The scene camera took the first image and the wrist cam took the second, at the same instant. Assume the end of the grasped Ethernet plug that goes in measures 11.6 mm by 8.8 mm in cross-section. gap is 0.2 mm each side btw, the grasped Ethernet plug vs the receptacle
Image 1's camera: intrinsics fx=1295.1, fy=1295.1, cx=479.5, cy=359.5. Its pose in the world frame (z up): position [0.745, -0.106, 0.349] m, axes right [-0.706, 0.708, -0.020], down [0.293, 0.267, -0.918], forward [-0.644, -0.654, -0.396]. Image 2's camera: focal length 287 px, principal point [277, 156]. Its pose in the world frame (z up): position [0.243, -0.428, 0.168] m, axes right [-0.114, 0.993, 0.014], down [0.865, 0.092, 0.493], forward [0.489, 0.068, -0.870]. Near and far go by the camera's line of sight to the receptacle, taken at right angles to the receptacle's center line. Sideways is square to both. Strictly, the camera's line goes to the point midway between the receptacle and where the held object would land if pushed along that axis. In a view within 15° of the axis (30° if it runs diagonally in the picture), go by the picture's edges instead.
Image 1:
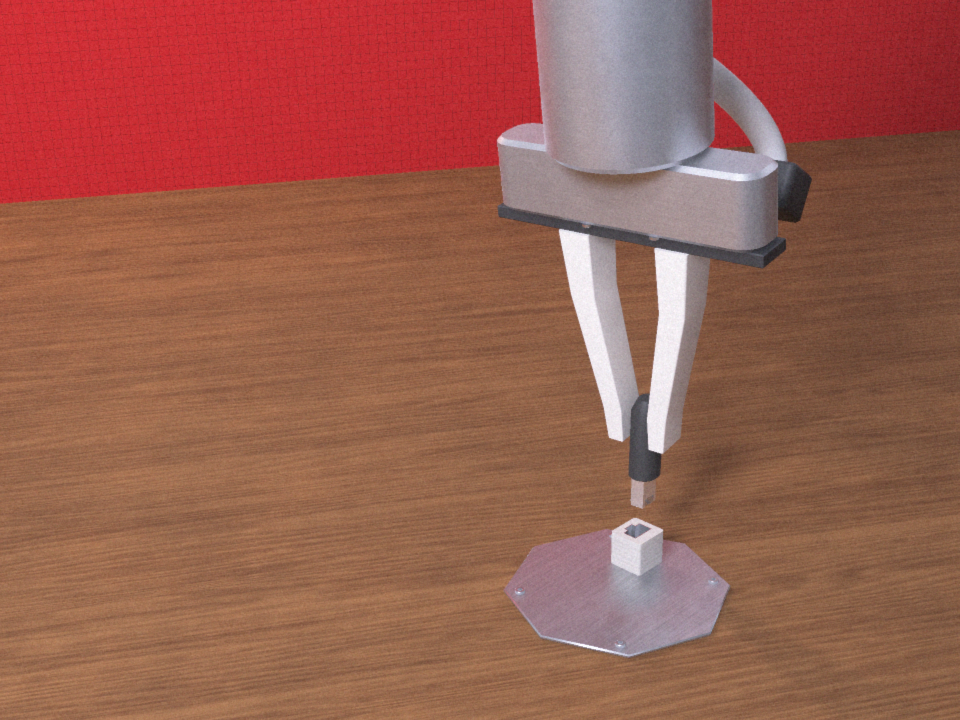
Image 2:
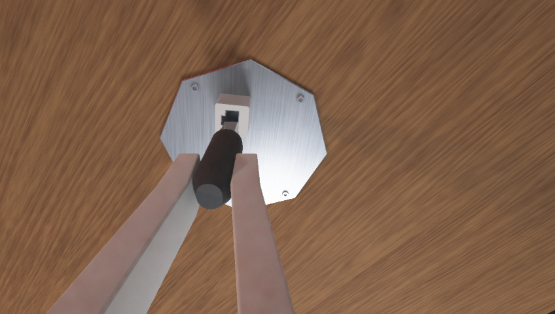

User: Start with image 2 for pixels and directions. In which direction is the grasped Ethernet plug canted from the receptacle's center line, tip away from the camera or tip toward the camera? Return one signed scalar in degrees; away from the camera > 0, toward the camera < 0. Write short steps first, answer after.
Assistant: If it were straight, the grasped Ethernet plug would be seen about 26° from end-on
It's seen about 24° from end-on
Its tail end leans 26 - 24 = 2° toward the camera, so its tip points away from the camera
Final answer: 2

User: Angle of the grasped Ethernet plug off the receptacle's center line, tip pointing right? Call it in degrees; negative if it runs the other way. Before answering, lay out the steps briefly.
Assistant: Tip at [231, 132]
50 mm back along its center line: [212, 188]
If it were straight, that would be at [214, 192]
The difference has a component of 2.9 px left
At about 2.91 px/mm, that's 2.9 / 2.91 = 1.0 mm
Its tail end leans asin(1.0 / 50) = 1° that way, so its tip points right
Final answer: 1

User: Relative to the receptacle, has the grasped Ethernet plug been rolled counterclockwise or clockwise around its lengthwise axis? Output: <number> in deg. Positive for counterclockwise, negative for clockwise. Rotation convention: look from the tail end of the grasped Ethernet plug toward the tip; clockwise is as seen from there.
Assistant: 7

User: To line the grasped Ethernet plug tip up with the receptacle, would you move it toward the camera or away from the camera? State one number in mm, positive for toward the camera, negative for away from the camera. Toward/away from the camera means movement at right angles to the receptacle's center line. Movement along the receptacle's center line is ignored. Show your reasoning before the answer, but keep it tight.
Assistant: Image 2: tip at [231, 132], receptacle at [231, 121]
Image 1: tip at [643, 502], receptacle at [637, 530]
Let g be the gap along the axis, d the offset away from image 2's camera, and s the offset to the right in image 2
s ≈ 1.8 mm
In image 2 it looks 5.3 mm out along the axis: 0.4 g + 0.91 d - 0.01 s = 5.3
In image 1 it looks 13.7 mm out along the axis: 0.86 g - 0.32 d - 0.4 s = 13.7
Solving: g = 16.3 mm, d = -1.3 mm
Final answer: -1.3
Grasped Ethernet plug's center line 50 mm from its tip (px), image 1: [647, 408]
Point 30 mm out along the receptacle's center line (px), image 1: [639, 476]
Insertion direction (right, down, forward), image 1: [0.02, 0.92, 0.40]
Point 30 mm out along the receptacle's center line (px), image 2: [223, 146]
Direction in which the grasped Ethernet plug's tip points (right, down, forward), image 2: [-0.01, -0.46, 0.89]
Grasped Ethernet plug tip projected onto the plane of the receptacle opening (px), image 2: [235, 120]
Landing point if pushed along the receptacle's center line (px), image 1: [642, 531]
